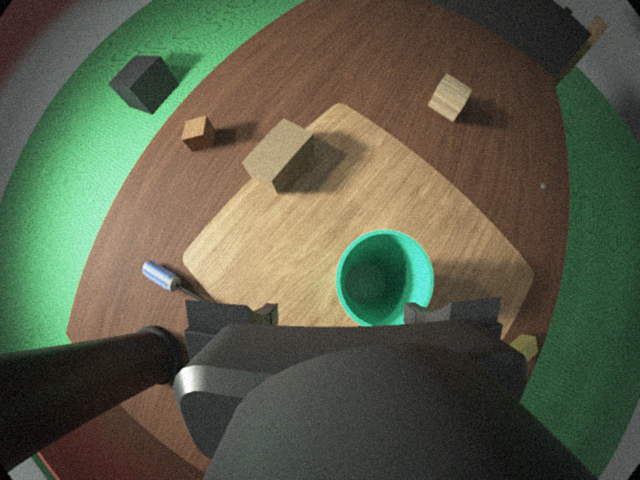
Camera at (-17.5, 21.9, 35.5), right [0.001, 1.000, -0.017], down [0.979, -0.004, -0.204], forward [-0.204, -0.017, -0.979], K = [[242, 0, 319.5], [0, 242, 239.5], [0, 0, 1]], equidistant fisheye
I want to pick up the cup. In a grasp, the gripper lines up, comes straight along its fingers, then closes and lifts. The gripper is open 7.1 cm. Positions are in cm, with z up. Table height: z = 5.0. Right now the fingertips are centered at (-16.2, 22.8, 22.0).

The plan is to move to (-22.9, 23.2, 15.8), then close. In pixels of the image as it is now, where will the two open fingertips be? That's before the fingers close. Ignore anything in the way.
(298, 225) and (381, 225)

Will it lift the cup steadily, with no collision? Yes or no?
No
